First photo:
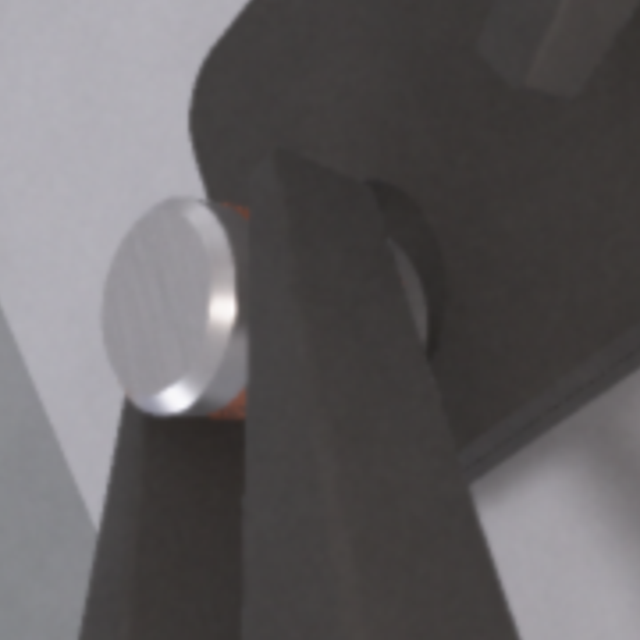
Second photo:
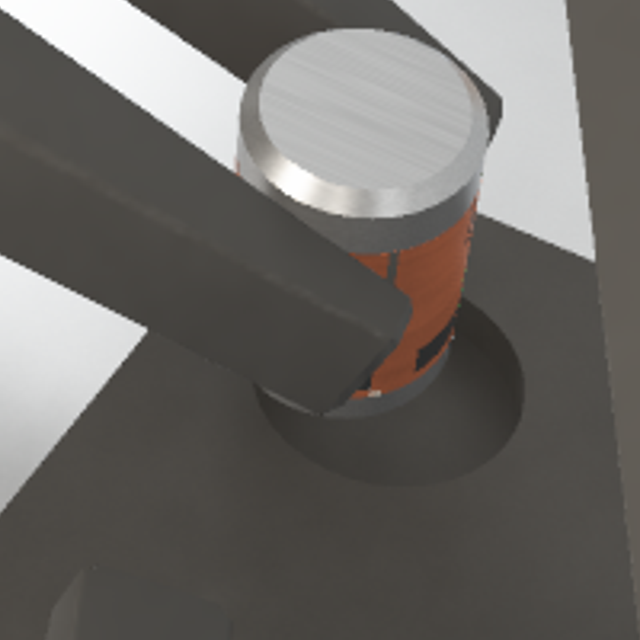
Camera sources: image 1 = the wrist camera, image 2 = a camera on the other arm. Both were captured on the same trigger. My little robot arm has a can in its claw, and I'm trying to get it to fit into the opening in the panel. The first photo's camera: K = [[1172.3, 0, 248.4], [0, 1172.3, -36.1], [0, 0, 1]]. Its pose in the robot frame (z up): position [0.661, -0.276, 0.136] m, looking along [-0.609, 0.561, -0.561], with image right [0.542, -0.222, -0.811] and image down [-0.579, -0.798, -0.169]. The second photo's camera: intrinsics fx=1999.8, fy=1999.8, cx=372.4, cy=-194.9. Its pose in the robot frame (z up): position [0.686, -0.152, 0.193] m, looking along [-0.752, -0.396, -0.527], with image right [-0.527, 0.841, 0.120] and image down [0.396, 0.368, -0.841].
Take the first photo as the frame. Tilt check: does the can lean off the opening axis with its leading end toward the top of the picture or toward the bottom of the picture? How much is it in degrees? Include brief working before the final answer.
Leading end at (365, 325)
30 mm back along its center line: (207, 307)
If it were straight, that would be at (193, 326)
The difference has a component of 19.6 px toward the top of the picture
At about 7.99 px/mm, that's 19.6 / 7.99 = 2.5 mm
Its tail end leans asin(2.5 / 30) = 5° that way, so its leading end points toward the bottom of the picture
=> 5° down

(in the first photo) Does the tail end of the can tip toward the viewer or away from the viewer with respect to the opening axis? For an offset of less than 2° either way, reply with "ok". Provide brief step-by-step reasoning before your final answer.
If it were straight, the can would be seen about 49° from end-on
It's seen about 43° from end-on
Its tail end leans 49 - 43 = 6° toward the viewer, so its leading end points away from the viewer
=> toward

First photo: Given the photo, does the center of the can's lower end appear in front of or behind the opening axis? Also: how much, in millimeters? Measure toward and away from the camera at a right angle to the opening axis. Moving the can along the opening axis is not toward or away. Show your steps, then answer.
The first photo: leading end at (365, 325), opening at (368, 288)
The second photo: leading end at (338, 329), opening at (388, 373)
Let g be the gap along the axis, d the offset away from the first photo's camera, and s the offset downward in the first photo
s ≈ 5.3 mm
In the first photo it looks 0.5 mm out along the axis: 0.75 g + 0.66 d - 0.01 s = 0.5
In the second photo it looks -6.7 mm across the axis (right is positive): 0.73 d - 0.69 s = -6.7
Solving: g = 4.4 mm, d = -4.2 mm
=> 4.2 mm in front

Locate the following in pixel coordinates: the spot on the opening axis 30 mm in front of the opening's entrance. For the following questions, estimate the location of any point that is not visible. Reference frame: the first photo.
(204, 285)

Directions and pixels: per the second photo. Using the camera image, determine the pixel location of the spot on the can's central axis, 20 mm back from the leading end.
(352, 220)

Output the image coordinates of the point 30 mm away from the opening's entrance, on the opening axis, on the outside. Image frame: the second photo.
(422, 185)

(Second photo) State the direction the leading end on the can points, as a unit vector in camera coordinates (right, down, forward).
[-0.08, 0.77, 0.63]

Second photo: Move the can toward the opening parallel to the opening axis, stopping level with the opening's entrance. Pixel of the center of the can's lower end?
(334, 356)

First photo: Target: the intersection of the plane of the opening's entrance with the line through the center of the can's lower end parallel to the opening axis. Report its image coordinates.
(388, 325)
